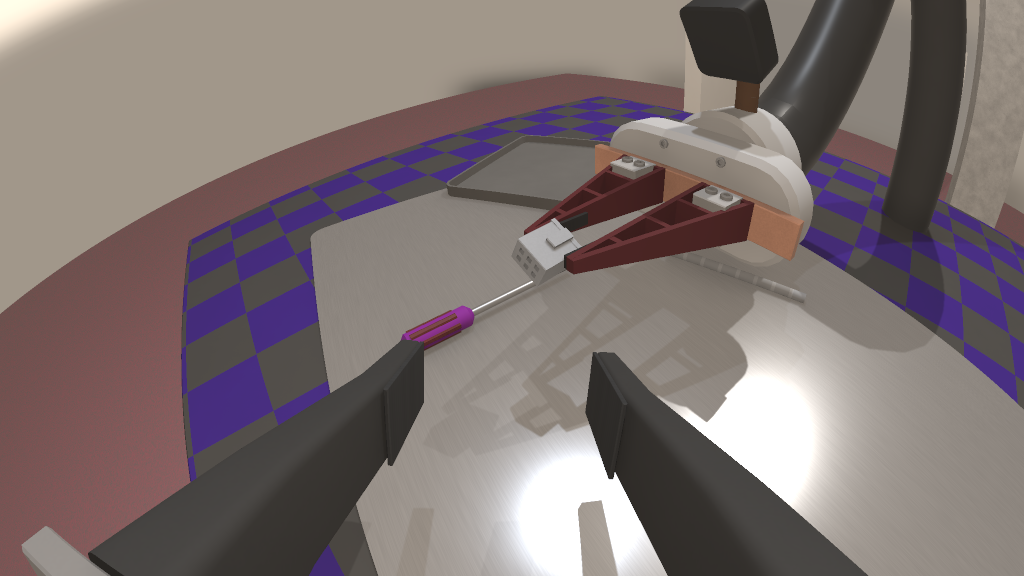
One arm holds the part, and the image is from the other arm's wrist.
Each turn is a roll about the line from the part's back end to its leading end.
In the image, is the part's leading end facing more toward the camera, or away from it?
Toward
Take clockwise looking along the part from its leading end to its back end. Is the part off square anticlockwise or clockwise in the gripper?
Clockwise
